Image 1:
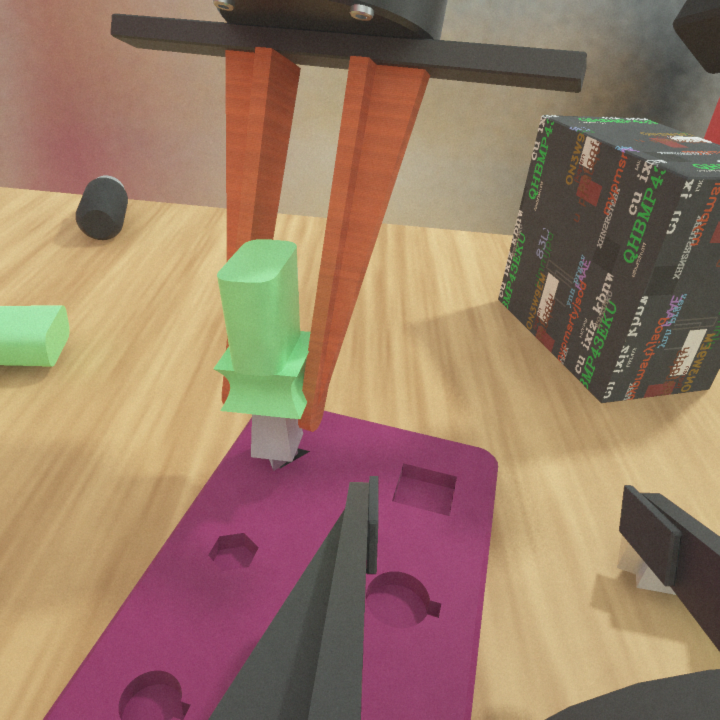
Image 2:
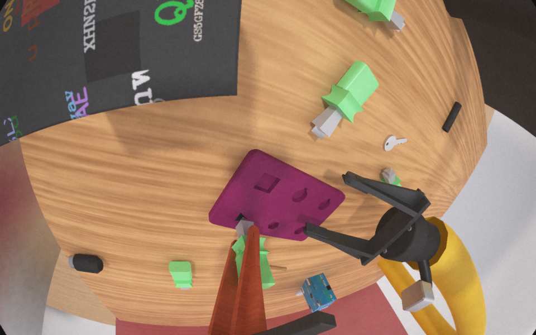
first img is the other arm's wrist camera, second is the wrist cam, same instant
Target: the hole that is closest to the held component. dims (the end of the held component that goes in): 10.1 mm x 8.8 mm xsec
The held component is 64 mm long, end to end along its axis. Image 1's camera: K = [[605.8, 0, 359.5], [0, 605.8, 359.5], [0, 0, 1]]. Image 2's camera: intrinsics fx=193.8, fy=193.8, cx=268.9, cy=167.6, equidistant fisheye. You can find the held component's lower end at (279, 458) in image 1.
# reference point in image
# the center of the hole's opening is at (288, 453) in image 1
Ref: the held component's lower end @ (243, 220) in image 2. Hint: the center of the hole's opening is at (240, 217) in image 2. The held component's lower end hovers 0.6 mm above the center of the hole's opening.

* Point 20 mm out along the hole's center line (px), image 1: (289, 401)
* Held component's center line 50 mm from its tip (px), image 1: (264, 311)
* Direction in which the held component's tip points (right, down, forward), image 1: [0.01, 0.85, 0.53]
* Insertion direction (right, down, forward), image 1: [-0.09, 0.83, 0.54]
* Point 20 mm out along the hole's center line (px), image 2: (245, 234)
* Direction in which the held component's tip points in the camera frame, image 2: [-0.24, -0.62, 0.74]
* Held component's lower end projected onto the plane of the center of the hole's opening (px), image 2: (243, 219)
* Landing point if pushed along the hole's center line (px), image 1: (279, 460)
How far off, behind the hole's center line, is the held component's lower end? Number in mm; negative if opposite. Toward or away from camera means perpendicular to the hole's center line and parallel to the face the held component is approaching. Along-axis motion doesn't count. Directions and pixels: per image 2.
4
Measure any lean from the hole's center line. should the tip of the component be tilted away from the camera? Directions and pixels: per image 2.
yes
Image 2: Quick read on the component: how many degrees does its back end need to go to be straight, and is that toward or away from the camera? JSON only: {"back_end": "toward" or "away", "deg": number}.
{"back_end": "toward", "deg": 4}
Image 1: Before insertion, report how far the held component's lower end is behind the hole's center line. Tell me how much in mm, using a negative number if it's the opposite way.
-3
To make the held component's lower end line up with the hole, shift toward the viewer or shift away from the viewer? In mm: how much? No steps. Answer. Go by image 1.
Away, 3 mm
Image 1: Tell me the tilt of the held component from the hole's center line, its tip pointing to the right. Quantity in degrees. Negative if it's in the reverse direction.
5
